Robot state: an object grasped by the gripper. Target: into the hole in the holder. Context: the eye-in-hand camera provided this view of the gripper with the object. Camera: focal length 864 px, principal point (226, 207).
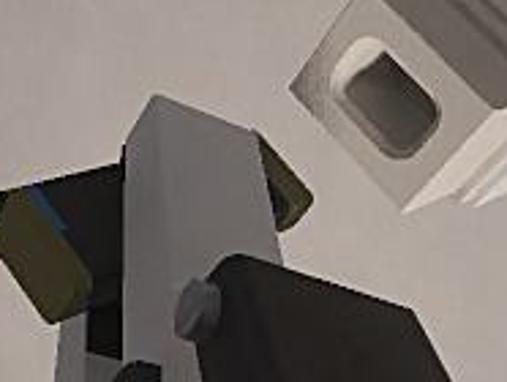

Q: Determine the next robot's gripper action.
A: Shift the object 7.9 mm up in the image. Then guide it straight in.
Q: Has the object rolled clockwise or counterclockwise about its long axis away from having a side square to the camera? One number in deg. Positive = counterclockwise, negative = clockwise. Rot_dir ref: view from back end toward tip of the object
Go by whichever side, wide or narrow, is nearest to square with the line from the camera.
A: +28
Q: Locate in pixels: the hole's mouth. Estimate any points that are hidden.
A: (383, 98)
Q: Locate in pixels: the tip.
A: (271, 179)
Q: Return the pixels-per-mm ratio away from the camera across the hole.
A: 5.0
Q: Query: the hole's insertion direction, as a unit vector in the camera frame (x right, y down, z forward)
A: [0.64, -0.20, 0.75]
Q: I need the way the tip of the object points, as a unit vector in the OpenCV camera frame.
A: [0.63, -0.22, 0.74]
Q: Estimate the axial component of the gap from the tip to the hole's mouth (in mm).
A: 37.5
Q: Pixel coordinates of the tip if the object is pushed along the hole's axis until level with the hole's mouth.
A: (398, 141)
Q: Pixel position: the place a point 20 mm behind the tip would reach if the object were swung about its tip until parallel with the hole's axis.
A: (176, 206)
